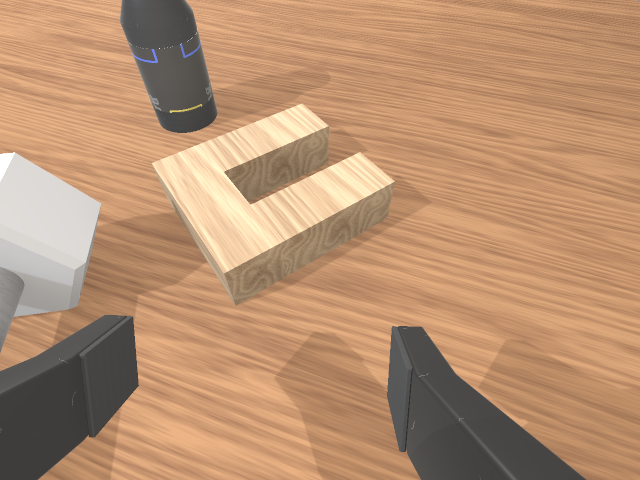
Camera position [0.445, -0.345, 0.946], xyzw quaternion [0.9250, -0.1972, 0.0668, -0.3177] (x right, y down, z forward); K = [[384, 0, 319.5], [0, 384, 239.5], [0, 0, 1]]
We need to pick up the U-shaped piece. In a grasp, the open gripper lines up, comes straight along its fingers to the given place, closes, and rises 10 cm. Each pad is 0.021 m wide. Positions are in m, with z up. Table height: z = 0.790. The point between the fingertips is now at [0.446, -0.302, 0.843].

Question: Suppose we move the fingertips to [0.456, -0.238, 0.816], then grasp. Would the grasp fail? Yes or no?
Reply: Yes

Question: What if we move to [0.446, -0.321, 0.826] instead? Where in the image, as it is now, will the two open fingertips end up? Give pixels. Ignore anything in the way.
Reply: [168, 433] and [415, 444]

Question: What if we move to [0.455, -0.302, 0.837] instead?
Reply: [175, 346] and [413, 355]
